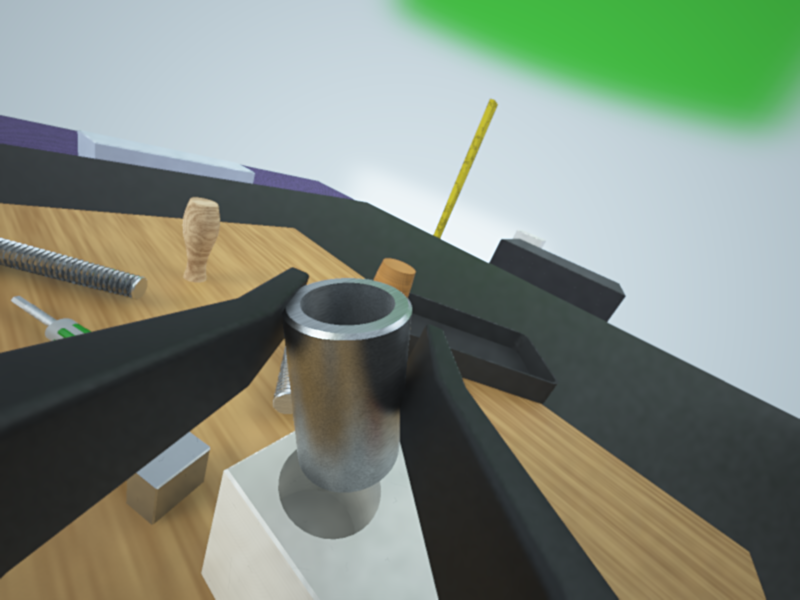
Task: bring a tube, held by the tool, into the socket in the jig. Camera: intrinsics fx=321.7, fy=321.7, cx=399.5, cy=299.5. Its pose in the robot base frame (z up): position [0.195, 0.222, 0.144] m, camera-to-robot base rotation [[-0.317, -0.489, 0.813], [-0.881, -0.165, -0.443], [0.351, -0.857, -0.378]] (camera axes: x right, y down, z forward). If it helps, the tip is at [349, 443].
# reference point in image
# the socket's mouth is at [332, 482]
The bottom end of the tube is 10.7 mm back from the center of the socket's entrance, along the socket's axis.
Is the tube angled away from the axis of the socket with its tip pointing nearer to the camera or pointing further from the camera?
Further
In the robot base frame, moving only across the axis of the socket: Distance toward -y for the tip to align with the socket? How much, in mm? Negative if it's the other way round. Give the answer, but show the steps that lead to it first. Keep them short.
Move to the right ≈ -0.3 mm, along [-0.51, -0.86, 0.00]
Move further from the camera ≈ -5.7 mm, along [0.86, -0.51, 0.00]
y: -0.3 × -0.86 + -5.7 × -0.51 = 3.2 mm
Final answer: -3.2
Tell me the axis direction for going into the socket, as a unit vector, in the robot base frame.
[0.00, 0.00, -1.00]
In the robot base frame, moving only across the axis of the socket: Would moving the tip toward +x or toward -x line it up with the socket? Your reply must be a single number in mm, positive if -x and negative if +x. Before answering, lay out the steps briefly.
Move to the right ≈ -0.3 mm, along [-0.51, -0.86, 0.00]
Move further from the camera ≈ -5.7 mm, along [0.86, -0.51, 0.00]
x: -0.3 × -0.51 + -5.7 × 0.86 = -4.7 mm
Final answer: 4.7
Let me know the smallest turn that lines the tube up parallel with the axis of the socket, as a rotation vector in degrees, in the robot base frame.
[17, -3, 0]
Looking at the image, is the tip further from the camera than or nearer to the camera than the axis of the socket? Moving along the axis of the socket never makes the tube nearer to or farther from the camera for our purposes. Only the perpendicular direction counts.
Further
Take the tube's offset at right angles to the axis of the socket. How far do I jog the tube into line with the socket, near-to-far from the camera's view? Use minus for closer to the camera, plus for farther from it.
-5.7 mm
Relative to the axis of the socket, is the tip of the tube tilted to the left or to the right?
Right
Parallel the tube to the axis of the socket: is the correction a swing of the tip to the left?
Yes
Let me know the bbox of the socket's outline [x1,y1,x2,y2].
[278, 438, 381, 539]
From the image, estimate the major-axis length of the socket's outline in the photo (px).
105 px
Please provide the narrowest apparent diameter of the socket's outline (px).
98 px
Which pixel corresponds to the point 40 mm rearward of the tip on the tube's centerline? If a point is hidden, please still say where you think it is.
[348, 331]
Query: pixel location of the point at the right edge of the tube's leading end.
[398, 455]
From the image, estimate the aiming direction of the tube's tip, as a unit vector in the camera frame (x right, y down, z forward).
[-0.06, 0.89, 0.44]
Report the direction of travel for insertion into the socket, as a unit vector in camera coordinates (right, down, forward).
[-0.35, 0.86, 0.38]
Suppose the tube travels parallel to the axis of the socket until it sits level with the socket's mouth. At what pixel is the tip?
[339, 467]
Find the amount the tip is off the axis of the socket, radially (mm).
5.7 mm
